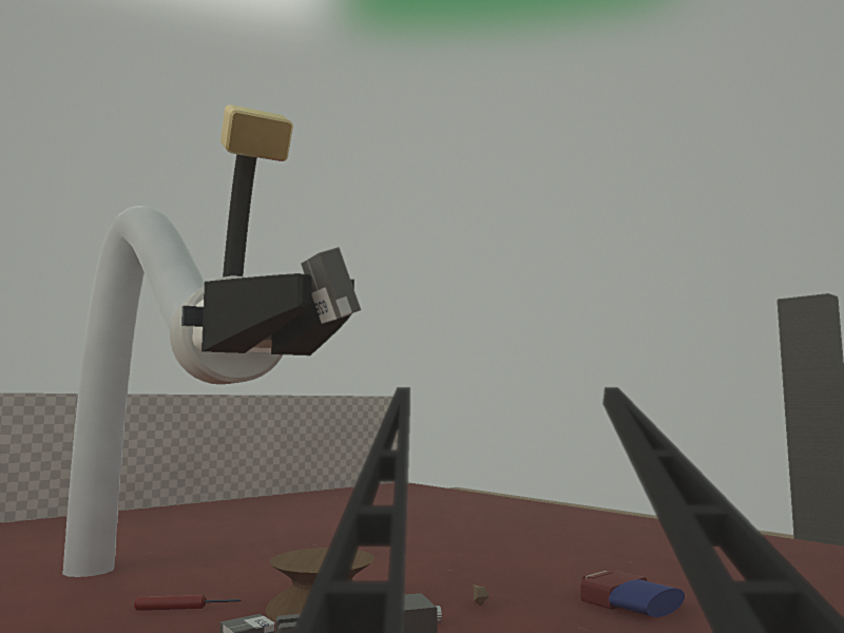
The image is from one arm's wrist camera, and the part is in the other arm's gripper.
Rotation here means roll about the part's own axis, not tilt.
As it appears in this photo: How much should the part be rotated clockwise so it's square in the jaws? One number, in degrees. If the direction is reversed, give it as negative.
21.9

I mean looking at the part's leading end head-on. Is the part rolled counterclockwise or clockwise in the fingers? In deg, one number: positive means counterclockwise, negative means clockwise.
21.9
